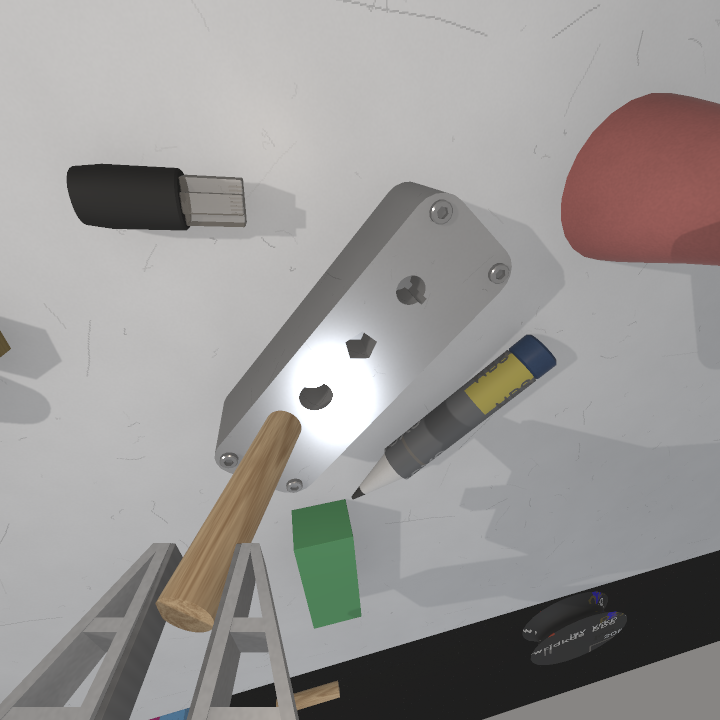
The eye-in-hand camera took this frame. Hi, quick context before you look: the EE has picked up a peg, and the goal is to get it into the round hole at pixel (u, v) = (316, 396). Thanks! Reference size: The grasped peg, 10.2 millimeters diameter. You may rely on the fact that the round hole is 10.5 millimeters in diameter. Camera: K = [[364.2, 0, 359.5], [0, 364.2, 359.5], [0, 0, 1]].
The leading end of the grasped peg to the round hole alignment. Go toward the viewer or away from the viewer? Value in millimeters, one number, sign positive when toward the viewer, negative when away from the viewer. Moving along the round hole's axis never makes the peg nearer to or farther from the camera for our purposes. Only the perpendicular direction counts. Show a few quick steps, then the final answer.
Tip at (283, 425), round hole at (316, 396)
Gap along the axis ≈ 11.0 mm
Pushed straight in, it lands at (282, 401)
Its miss has a component of 0.6 px away from the viewer
Scale that way ≈ 2.61 px/mm
Offset = 0.6 / 2.61 = 0.2 mm
Answer: 0.2

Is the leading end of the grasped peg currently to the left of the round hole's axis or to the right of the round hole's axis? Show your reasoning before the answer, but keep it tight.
Tip at (283, 425), round hole at (316, 396)
Gap along the axis ≈ 11.0 mm
Pushed straight in, it lands at (282, 401)
Its miss has a component of 33.6 px to the left
Scale that way ≈ 3.3 px/mm
Offset = 33.6 / 3.3 = 10.2 mm
Answer: left

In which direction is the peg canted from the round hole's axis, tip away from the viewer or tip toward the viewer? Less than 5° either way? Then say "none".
none

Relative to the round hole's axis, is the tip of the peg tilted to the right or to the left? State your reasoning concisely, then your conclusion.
Tip at (283, 425)
30 mm back along its center line: (236, 516)
If it were straight, that would be at (288, 519)
The difference has a component of 51.6 px to the left
At about 4.97 px/mm, that's 51.6 / 4.97 = 10.4 mm
Its rear end leans asin(10.4 / 30) = 20° that way, so its tip points to the right
Answer: right

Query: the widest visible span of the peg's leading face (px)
36 px

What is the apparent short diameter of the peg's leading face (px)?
27 px
